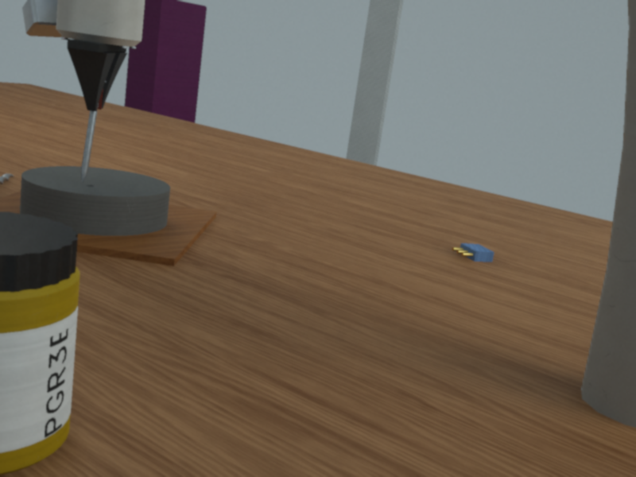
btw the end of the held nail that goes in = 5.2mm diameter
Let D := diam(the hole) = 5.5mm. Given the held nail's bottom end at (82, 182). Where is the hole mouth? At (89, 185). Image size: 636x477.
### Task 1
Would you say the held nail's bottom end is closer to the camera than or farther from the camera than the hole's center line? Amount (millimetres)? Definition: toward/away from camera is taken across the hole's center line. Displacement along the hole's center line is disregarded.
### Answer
Can't tell exactly from this view: somewhere between 11.0 mm closer and 5.0 mm farther. A closer look or another angle would help.

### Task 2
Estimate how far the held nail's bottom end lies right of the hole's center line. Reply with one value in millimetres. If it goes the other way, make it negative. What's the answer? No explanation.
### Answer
-5.2

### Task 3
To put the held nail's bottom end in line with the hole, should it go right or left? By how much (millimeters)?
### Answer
right, 5.2 mm

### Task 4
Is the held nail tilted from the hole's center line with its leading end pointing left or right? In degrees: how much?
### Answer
left, 4.6 deg

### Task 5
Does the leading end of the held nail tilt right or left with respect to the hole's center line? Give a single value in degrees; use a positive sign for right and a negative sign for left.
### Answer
-4.6

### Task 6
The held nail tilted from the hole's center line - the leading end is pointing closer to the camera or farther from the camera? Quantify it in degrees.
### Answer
closer, 15.5 deg

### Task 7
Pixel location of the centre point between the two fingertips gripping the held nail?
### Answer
(95, 109)

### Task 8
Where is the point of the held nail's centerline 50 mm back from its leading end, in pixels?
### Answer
(92, 116)

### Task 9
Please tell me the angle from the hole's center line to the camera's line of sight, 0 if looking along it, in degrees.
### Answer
78.5 deg

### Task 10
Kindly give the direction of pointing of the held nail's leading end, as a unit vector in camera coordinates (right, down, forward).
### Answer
[-0.14, 0.99, -0.05]

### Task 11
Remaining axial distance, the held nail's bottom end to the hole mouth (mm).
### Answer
1.5 mm

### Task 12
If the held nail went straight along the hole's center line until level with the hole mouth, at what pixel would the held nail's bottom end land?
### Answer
(82, 184)
